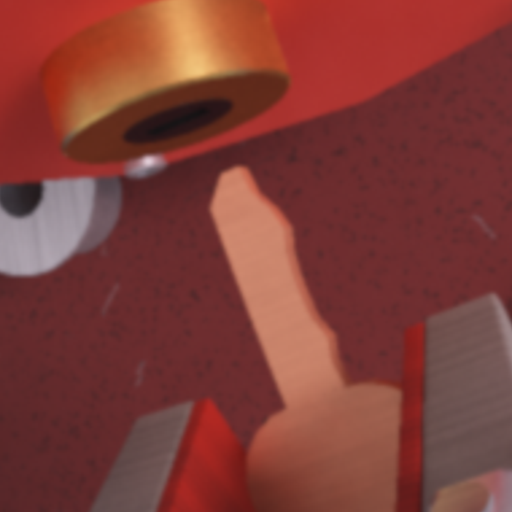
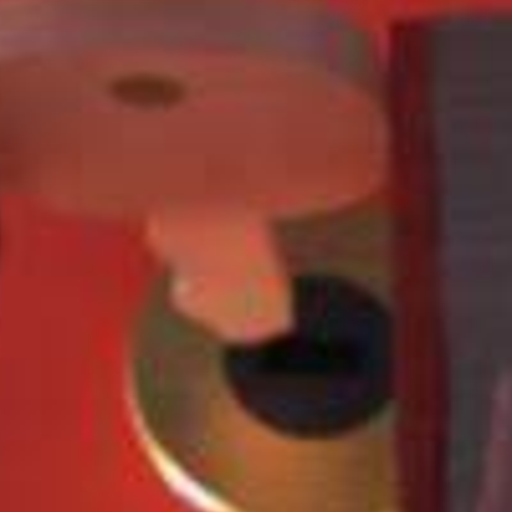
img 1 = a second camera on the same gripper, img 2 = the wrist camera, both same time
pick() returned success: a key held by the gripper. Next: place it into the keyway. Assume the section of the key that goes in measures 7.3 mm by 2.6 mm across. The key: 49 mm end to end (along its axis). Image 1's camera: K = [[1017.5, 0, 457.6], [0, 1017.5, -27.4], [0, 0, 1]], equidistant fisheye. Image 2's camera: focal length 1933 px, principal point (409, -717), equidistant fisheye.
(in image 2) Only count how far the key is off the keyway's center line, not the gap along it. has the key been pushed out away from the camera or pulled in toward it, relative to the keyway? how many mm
pushed out away from the camera, 1.2 mm

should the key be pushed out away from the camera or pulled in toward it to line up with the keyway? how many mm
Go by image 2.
pulled in toward the camera, 1.2 mm

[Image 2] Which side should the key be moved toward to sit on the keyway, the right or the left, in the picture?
right
